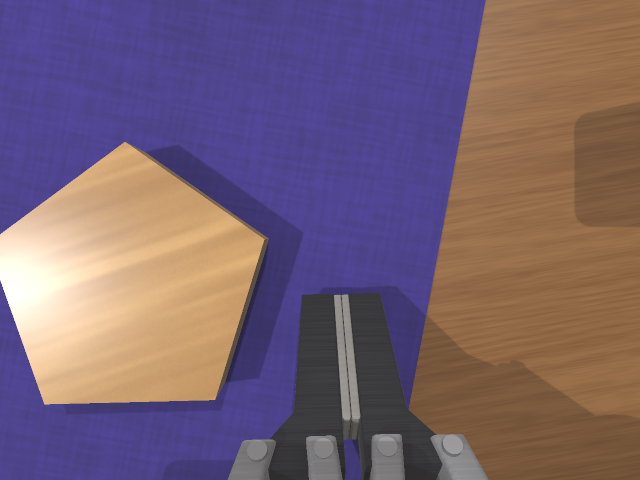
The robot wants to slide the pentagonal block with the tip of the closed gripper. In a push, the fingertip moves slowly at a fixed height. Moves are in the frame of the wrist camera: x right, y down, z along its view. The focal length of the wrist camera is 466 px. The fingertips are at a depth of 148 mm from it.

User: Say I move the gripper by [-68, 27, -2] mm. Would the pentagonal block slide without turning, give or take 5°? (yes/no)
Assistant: no

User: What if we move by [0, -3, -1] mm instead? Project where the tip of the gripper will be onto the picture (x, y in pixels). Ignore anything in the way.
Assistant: [340, 296]
